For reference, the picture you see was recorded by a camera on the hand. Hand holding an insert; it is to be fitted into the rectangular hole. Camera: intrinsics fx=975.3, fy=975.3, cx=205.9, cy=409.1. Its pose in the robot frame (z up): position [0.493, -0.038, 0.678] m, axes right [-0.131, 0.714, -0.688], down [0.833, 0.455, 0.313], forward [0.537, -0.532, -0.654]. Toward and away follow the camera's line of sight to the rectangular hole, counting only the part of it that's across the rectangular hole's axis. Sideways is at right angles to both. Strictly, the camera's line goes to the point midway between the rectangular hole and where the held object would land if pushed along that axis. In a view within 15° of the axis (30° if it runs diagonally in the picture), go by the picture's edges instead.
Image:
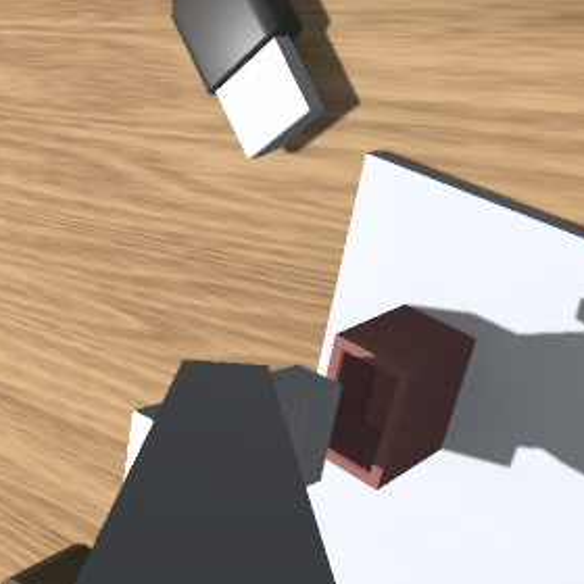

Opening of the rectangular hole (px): (356, 413)
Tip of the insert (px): (309, 422)
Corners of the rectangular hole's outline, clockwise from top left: (343, 351), (395, 379), (369, 473), (321, 444)
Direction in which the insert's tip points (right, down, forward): [0.67, -0.20, 0.72]
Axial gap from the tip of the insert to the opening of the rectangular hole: 9.8 mm
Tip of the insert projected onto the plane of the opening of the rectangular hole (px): (339, 407)
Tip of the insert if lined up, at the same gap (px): (326, 429)

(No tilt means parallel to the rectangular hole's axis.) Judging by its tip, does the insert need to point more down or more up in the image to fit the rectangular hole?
up

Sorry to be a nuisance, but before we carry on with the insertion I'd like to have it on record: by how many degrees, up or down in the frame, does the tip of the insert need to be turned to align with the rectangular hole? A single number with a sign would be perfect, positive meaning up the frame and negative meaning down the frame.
+4.9°

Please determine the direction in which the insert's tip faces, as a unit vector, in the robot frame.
[0.13, 0.00, -0.99]

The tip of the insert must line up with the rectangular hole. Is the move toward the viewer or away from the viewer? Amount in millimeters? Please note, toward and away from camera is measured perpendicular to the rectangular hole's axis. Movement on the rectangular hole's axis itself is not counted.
3.4 mm toward

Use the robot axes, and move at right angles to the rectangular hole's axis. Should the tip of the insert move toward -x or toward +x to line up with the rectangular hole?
-x

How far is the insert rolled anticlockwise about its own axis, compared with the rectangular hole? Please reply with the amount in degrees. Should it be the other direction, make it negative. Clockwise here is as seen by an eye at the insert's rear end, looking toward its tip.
5.5

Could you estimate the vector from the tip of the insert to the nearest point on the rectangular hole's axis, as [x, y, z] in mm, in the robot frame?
[-0.9, 4.2, 0.0]

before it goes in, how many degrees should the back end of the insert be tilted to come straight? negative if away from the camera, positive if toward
-5.6°

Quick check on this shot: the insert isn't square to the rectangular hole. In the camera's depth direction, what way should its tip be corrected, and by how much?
Toward the camera, 5.6°
